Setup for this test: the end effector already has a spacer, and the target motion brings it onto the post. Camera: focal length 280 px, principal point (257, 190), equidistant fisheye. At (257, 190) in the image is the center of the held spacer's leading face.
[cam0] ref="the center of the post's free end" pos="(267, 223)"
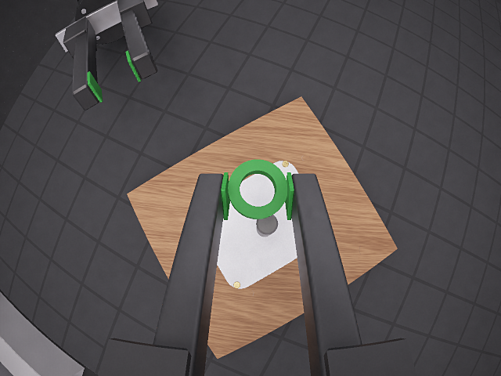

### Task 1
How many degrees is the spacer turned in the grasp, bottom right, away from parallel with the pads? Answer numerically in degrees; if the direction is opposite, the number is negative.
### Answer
-5
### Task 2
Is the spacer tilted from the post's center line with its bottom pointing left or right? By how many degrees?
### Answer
left, 5 deg
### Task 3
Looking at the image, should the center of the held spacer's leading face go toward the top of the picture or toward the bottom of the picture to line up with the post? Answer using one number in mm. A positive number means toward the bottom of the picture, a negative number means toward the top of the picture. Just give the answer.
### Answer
14.6
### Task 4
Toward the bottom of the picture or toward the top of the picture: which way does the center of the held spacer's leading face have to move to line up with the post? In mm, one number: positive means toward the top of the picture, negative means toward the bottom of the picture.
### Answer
-14.6
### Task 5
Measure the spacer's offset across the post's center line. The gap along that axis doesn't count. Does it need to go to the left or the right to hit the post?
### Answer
right
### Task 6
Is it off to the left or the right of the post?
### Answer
left
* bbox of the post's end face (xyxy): [258, 214, 276, 232]
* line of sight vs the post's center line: 4 deg
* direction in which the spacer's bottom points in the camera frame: [-0.08, 0.19, 0.98]
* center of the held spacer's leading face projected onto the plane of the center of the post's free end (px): (257, 198)
